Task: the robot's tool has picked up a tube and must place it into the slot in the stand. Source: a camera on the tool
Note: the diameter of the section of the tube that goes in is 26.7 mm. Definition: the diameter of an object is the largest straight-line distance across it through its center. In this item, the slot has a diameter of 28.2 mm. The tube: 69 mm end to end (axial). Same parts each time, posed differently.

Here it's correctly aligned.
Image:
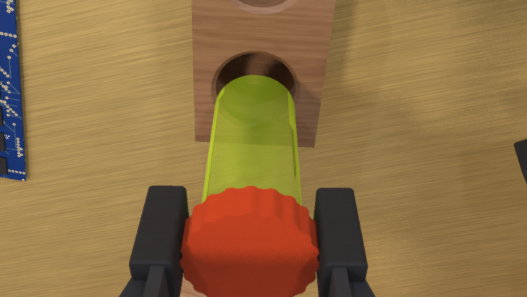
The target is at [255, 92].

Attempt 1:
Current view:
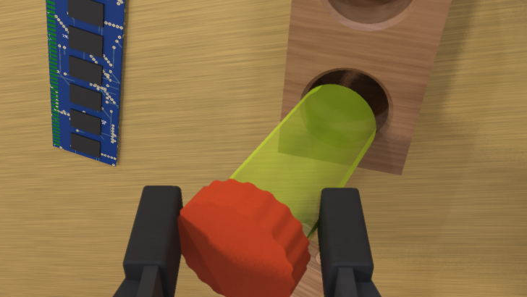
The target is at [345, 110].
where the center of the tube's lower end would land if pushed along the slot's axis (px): [339, 111]

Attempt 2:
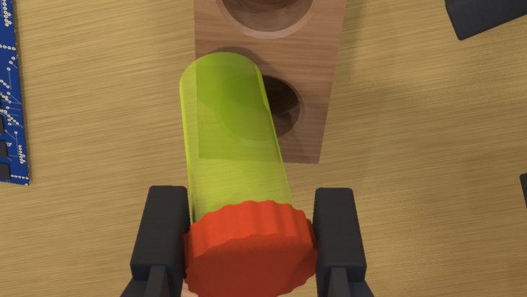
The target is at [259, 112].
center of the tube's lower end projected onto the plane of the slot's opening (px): [222, 75]

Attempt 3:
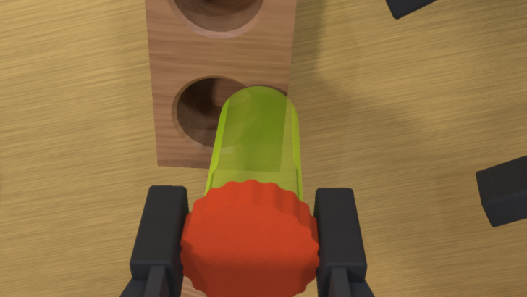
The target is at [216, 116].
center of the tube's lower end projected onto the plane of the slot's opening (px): [259, 117]

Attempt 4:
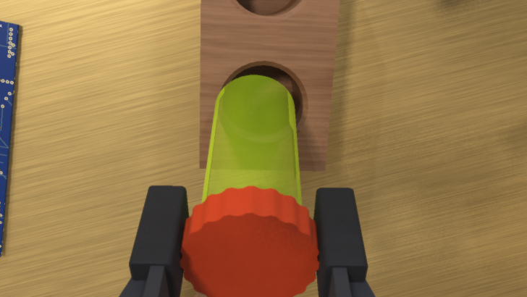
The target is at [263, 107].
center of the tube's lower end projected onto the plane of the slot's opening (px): [254, 106]

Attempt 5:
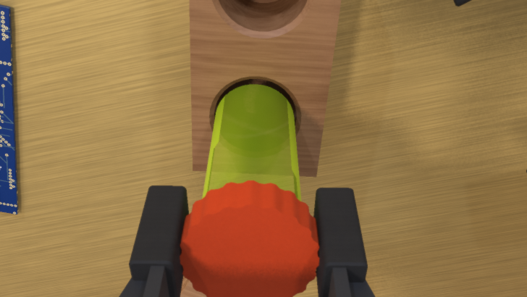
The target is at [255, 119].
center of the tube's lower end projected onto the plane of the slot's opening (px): [254, 118]

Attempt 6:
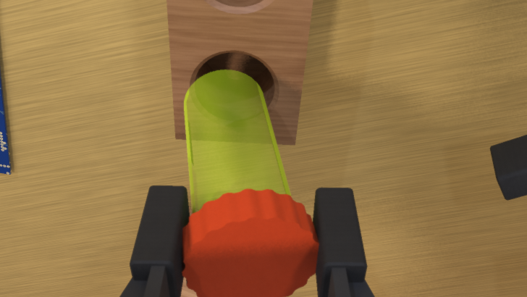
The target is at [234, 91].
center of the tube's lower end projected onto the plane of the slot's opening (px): [226, 85]
